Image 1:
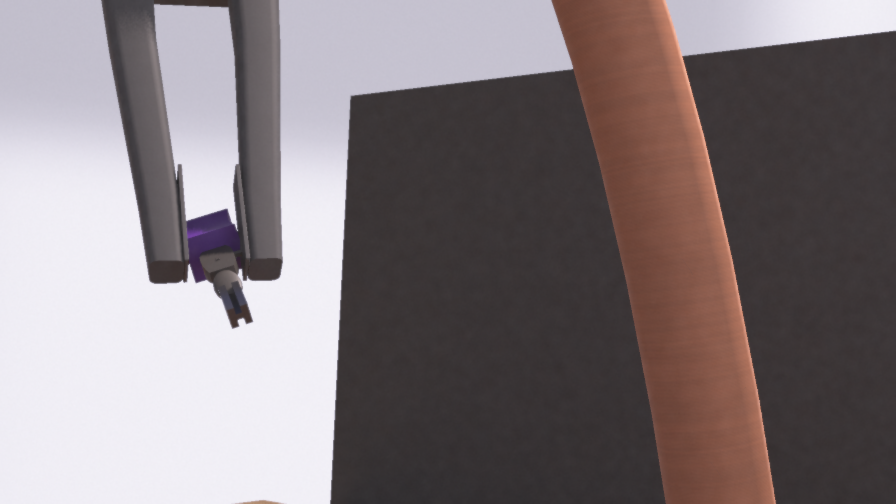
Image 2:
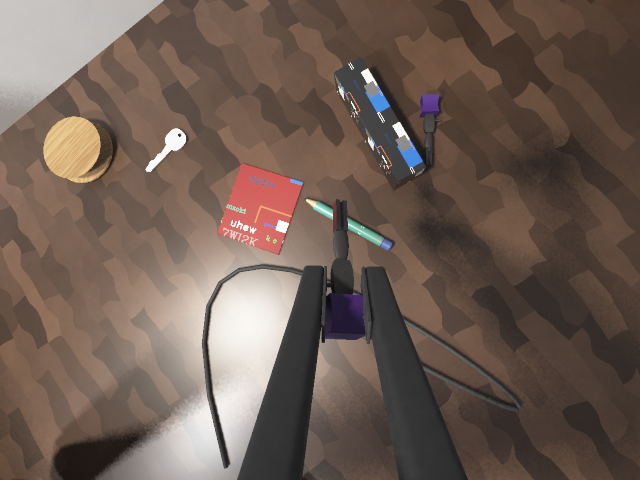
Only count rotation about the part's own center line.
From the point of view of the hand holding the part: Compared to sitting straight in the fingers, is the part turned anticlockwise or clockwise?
clockwise
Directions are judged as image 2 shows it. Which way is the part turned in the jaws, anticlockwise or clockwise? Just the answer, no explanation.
clockwise
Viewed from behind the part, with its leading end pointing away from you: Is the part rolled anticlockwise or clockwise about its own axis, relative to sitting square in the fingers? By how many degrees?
clockwise, 17.0 deg
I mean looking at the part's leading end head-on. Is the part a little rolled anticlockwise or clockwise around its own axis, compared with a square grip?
anticlockwise
